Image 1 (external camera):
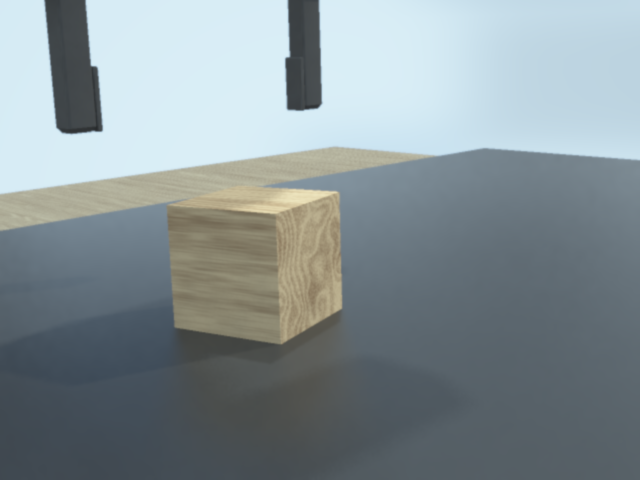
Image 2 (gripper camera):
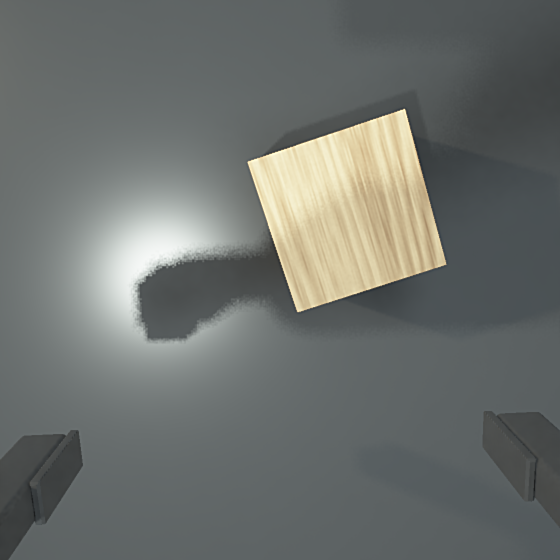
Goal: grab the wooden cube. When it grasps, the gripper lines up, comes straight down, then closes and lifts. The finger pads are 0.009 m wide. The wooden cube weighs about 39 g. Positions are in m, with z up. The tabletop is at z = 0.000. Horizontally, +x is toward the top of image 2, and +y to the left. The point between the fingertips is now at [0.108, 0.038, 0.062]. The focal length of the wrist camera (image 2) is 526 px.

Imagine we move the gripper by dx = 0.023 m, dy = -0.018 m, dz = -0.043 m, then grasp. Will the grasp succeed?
No
